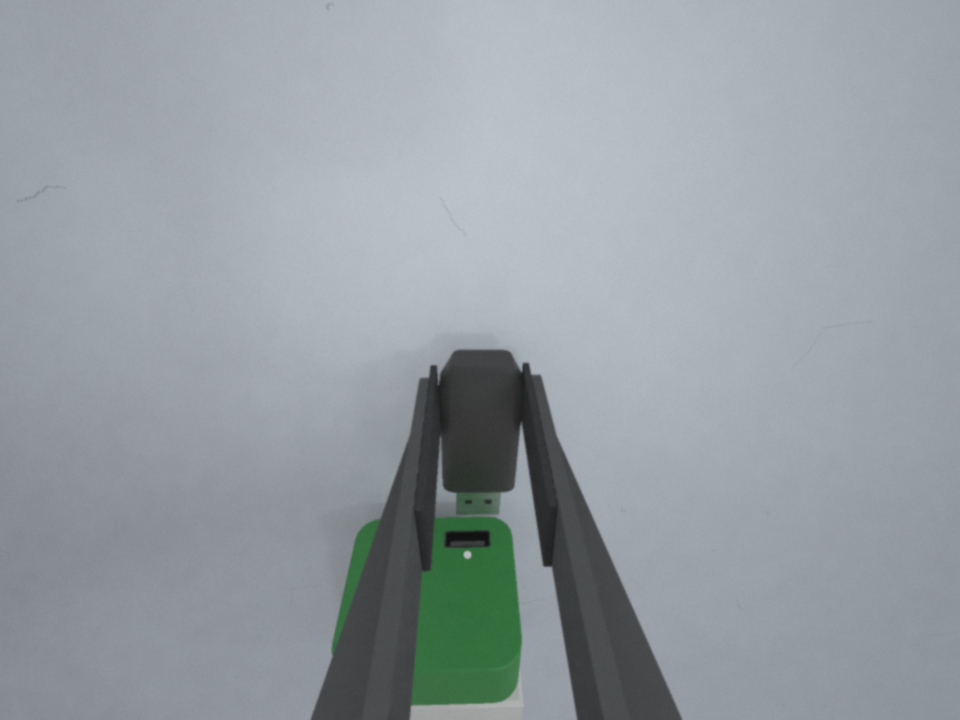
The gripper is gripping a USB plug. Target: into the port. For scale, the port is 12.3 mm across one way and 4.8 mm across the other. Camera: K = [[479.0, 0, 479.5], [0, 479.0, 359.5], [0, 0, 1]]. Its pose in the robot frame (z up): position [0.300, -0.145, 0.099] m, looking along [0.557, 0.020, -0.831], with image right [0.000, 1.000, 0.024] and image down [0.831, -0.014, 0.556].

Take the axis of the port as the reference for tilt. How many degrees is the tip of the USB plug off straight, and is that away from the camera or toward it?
1.6°, away from the camera

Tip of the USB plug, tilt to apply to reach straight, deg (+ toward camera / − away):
1.6°

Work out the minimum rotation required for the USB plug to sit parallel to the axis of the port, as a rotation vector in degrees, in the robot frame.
[0, -2, 1]

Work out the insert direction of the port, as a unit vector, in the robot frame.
[1.00, 0.00, 0.00]

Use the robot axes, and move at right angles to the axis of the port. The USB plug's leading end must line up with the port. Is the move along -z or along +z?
+z

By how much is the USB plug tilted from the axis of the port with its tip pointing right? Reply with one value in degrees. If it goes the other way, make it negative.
-1.2

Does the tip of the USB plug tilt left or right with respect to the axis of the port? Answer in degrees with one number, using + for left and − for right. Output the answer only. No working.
1.2

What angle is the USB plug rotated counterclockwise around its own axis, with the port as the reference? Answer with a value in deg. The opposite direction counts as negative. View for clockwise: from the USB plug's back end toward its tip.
0.0

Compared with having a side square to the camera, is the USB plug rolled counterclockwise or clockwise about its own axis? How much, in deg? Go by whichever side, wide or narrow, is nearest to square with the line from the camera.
2.6 degrees counterclockwise

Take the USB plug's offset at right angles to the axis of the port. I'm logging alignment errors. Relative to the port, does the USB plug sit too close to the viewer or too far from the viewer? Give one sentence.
It sits too far from the viewer.

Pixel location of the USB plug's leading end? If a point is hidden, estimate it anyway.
[477, 508]

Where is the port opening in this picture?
[467, 539]

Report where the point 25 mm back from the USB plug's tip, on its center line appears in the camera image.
[479, 444]

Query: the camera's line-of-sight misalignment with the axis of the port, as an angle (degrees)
35.7

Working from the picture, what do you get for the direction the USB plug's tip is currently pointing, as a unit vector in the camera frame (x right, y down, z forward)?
[-0.02, 0.82, 0.58]

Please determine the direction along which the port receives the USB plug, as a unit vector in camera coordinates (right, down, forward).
[0.00, 0.83, 0.56]

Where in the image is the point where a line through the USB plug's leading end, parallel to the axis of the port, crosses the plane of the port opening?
[477, 530]

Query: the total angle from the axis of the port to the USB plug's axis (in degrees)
2.0
